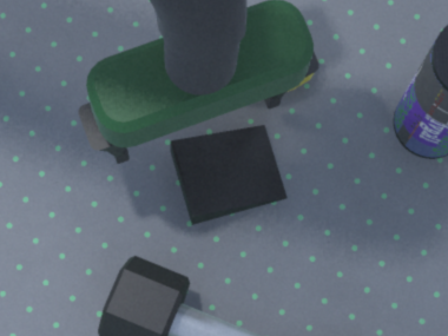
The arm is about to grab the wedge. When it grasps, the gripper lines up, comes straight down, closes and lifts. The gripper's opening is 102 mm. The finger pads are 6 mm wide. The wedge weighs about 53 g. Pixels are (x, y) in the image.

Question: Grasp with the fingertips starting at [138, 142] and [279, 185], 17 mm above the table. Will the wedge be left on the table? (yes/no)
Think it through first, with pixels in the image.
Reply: Way in: clear.
The fingers overlap it by 10 mm from their tips.
They meet a corner or a slope.
That's too steep for friction to hold.
Answer: yes
